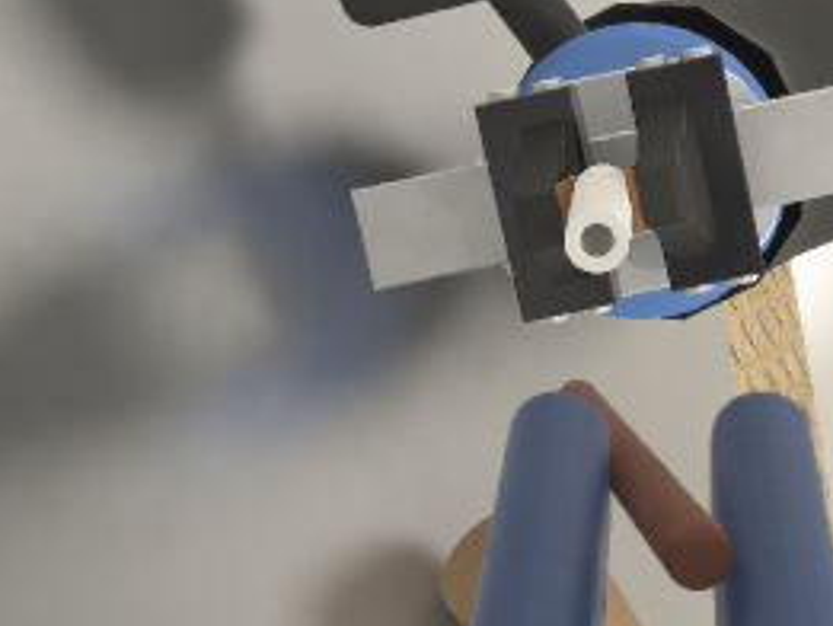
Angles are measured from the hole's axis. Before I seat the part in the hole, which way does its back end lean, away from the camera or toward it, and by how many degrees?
Toward the camera, by 13 degrees.
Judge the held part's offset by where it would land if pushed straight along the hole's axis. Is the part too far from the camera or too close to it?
Too close to the camera, by 2 mm.
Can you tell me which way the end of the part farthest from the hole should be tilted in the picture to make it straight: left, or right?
Left
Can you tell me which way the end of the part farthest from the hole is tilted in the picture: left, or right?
Right
